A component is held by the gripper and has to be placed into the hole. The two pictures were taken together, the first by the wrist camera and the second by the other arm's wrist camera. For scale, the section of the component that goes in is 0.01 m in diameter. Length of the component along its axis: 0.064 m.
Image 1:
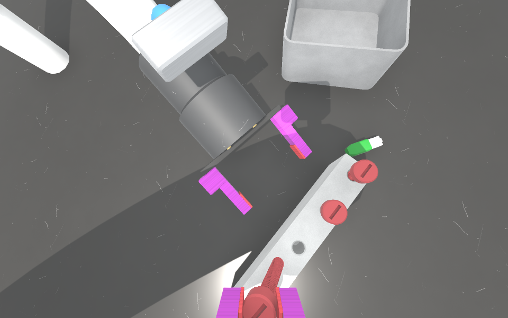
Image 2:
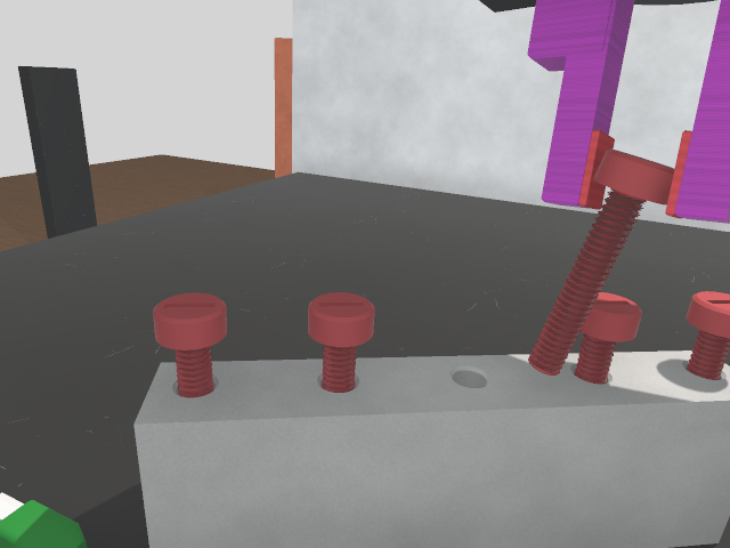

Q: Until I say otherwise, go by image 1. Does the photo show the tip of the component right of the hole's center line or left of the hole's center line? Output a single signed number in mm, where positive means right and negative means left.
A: -18.2
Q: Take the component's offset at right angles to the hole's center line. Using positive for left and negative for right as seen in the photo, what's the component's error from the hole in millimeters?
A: +18.2 mm
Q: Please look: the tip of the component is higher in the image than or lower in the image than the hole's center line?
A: lower
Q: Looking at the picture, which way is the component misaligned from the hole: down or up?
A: Down
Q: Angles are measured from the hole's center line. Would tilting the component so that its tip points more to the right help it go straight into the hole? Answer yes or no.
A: no
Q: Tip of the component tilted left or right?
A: Right
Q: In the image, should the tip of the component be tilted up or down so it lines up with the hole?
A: down
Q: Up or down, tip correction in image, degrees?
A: Down 6.9°
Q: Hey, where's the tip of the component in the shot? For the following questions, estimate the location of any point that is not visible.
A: [278, 262]
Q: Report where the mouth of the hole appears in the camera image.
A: [298, 248]
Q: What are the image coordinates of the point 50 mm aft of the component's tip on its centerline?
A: [264, 297]
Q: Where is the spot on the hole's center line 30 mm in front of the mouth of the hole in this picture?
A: [303, 257]
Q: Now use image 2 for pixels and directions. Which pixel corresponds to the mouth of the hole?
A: [469, 376]
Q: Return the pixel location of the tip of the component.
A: [543, 366]
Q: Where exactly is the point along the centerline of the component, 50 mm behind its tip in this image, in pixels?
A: [619, 212]
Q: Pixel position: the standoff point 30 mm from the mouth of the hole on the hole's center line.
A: [483, 288]
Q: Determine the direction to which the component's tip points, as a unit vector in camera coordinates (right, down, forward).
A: [-0.27, 0.89, 0.38]
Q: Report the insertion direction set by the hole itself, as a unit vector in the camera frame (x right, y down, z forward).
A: [-0.06, 0.93, 0.36]
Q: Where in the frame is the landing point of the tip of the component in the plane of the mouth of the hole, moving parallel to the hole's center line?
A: [538, 388]
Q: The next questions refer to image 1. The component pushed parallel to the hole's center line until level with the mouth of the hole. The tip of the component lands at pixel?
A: [278, 260]
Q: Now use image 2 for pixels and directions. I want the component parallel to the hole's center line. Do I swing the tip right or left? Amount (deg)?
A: right, 12.4°
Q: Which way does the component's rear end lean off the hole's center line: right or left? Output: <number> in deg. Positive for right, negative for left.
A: 12.4
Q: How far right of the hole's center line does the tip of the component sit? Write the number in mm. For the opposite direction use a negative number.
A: 20.7
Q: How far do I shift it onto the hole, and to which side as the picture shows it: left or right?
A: 20.7 mm to the left
